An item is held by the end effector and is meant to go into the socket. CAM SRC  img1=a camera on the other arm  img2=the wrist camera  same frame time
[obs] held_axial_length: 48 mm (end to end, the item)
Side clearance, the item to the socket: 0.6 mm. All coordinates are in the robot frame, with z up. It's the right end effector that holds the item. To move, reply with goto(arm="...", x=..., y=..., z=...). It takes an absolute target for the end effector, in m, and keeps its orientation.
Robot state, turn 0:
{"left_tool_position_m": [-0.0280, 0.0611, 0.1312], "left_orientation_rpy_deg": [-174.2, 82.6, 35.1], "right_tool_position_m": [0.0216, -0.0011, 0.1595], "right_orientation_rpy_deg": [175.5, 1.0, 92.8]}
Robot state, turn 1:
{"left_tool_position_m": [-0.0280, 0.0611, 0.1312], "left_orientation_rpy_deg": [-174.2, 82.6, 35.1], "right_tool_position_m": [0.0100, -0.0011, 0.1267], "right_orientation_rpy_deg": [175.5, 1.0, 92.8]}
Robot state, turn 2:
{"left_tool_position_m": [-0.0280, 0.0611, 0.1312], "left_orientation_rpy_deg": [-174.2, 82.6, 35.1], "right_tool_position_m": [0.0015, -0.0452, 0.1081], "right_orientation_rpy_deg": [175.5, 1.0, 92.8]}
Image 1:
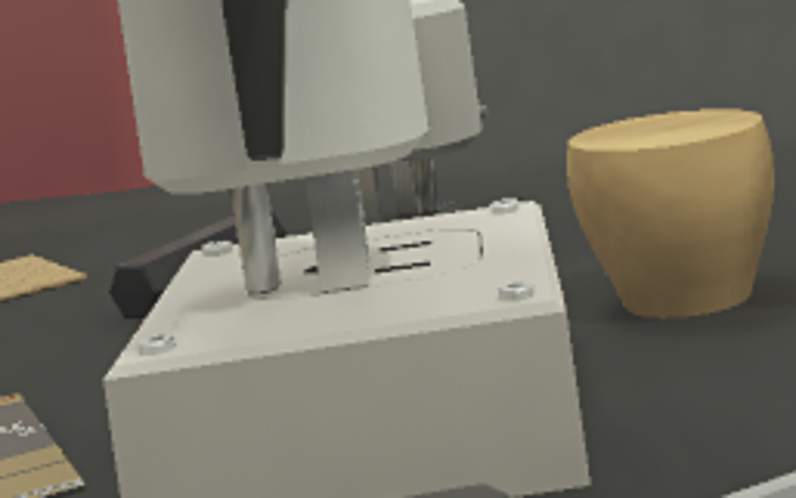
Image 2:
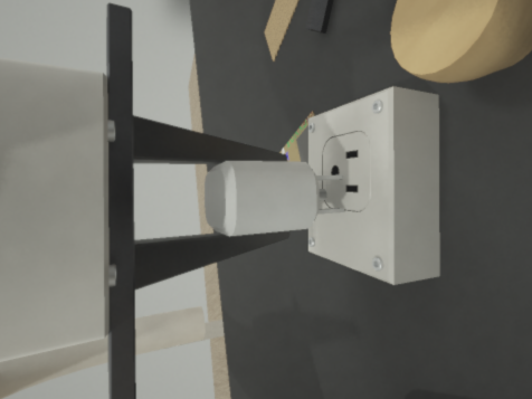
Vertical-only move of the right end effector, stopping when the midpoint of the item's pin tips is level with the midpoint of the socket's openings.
goto(arm="right", x=0.0015, y=-0.0452, z=0.1078)
